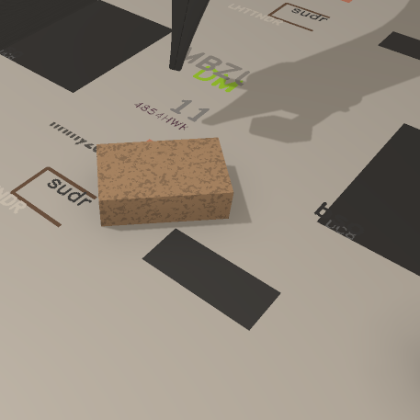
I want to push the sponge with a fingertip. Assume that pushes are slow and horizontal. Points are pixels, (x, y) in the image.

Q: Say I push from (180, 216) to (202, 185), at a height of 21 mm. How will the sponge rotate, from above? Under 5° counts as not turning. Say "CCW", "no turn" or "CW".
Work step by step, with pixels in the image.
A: In the image, it goes mostly up.
The center of mass is at (161, 180). Projected to the push's height, it's at (161, 172).
The push's line passes right of the center of mass.
Pushing up, right of the center of mass, turns it counterclockwise.
Answer: CCW
